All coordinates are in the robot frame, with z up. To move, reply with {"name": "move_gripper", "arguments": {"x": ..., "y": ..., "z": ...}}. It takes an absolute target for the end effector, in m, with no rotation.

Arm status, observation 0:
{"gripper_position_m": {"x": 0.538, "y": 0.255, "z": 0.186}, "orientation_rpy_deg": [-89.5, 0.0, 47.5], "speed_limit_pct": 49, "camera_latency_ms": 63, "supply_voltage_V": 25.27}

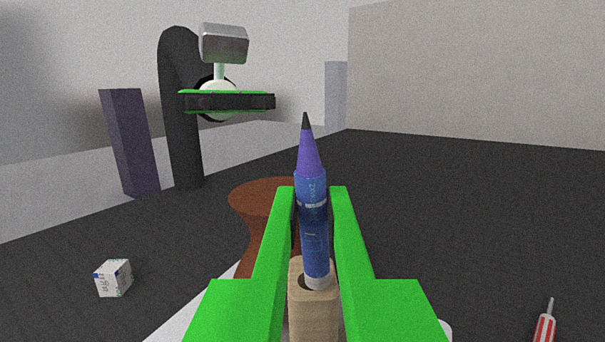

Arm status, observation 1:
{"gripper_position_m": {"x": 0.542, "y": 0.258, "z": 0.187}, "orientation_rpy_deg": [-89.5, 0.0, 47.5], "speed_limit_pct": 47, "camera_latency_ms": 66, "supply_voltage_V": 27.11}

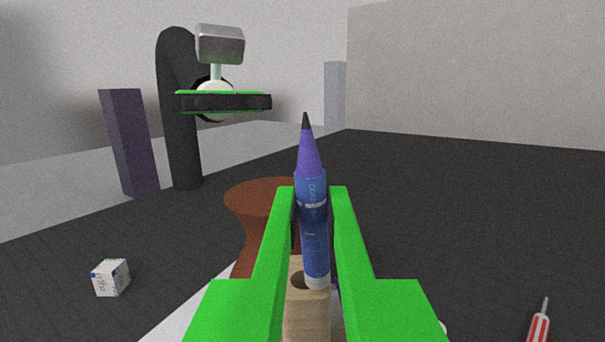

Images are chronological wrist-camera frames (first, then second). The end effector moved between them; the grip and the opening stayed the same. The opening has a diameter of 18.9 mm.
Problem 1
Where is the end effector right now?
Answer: {"x": 0.542, "y": 0.258, "z": 0.187}
